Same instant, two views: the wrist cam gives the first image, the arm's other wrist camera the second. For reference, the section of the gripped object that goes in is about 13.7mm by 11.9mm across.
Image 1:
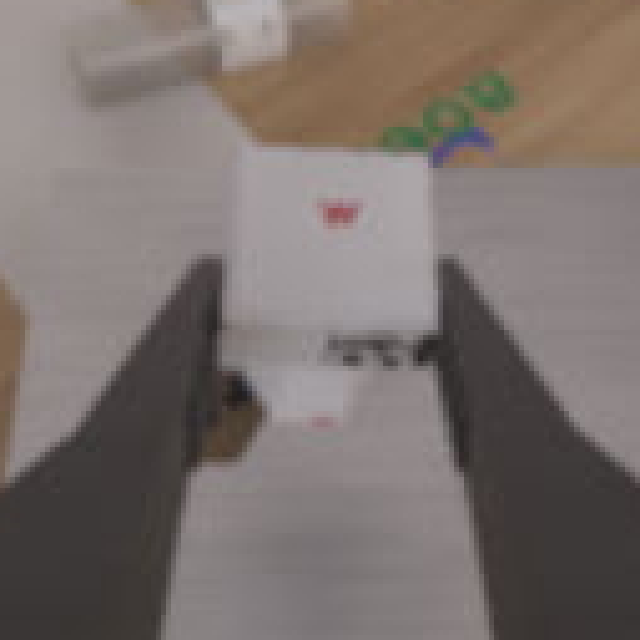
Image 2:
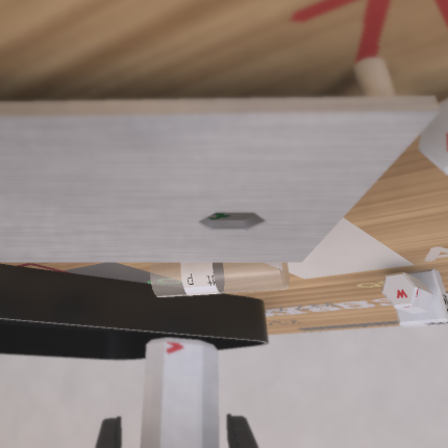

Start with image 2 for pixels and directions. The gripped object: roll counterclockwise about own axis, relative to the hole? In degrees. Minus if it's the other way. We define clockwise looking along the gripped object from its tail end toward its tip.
-1

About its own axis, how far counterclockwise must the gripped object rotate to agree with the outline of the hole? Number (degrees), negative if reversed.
1

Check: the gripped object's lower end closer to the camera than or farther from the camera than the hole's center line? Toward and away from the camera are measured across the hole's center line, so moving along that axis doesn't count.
closer

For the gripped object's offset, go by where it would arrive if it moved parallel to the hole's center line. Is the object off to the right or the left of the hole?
It's off to the left.

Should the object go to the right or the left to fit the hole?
It should go to the right.

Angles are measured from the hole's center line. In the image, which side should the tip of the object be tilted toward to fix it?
Left

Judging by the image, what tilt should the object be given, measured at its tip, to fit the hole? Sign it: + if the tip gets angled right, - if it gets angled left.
-4°

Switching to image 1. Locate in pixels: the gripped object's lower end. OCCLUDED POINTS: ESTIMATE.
(307, 375)

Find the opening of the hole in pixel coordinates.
(206, 412)

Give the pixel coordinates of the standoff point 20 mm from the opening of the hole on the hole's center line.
(198, 334)

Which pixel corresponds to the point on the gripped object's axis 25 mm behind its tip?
(328, 252)

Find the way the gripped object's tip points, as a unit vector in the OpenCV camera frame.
[-0.09, 0.63, 0.77]

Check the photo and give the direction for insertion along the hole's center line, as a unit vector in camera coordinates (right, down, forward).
[-0.03, 0.65, 0.76]

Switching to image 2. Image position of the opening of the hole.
(231, 222)

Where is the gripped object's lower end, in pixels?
(182, 342)

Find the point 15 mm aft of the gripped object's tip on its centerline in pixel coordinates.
(179, 440)

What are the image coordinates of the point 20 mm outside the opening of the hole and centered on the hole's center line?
(240, 317)

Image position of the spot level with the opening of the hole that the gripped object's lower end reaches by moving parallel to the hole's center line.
(178, 211)

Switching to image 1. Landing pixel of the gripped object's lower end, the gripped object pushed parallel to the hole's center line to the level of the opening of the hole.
(304, 471)

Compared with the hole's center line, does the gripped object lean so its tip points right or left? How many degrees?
left, 4 deg

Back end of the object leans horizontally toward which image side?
Right
